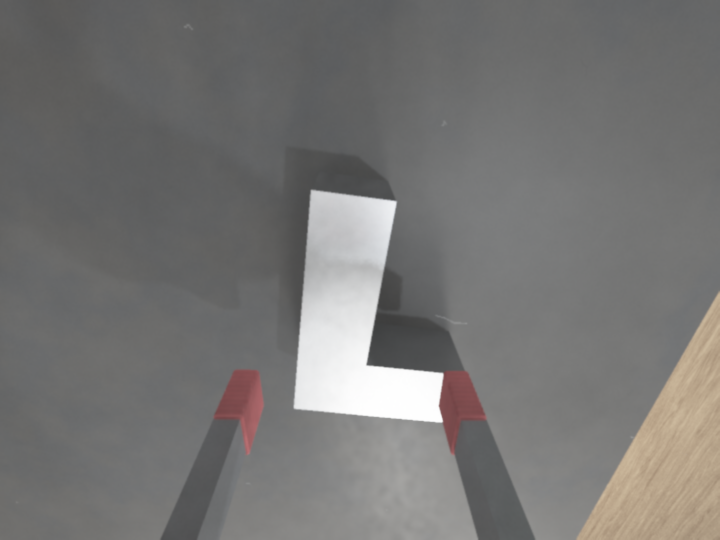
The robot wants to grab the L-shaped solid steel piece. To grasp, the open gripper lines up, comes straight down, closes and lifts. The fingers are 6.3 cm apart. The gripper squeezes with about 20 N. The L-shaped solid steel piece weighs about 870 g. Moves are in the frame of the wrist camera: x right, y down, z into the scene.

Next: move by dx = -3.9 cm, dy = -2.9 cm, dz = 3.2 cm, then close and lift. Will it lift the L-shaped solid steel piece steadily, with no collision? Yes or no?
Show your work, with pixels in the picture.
Open fingertips: [193, 298] and [336, 300]
Their height above the table: 0.5 cm
Way in: a finger hits the L-shaped solid steel piece at [335, 351].
Answer: No

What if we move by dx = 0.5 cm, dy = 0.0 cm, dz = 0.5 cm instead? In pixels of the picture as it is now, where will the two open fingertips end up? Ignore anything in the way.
[280, 383] and [451, 384]

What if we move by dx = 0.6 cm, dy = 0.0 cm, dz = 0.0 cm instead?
[278, 388] and [456, 389]

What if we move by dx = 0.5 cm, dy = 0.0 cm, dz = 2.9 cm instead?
[292, 365] and [436, 366]
